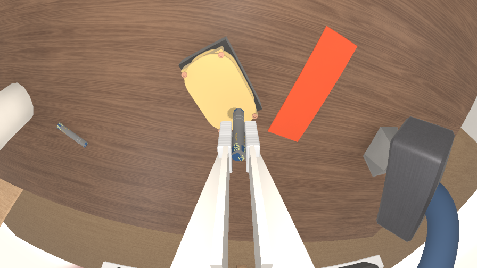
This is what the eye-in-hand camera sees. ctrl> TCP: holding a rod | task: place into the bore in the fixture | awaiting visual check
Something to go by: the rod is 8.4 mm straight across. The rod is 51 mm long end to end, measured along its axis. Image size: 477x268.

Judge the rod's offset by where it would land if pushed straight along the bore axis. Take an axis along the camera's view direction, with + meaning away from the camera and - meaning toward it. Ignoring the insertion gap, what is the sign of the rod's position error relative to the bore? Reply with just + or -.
-
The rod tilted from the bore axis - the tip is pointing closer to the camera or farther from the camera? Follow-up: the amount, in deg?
0°
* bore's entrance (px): (234, 114)
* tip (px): (238, 112)
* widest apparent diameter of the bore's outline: 13 px
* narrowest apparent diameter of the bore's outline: 11 px
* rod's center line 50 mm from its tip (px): (238, 154)
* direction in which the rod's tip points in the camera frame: [0.00, -0.57, 0.82]
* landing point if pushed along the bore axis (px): (238, 103)
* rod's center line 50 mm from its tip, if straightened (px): (240, 154)
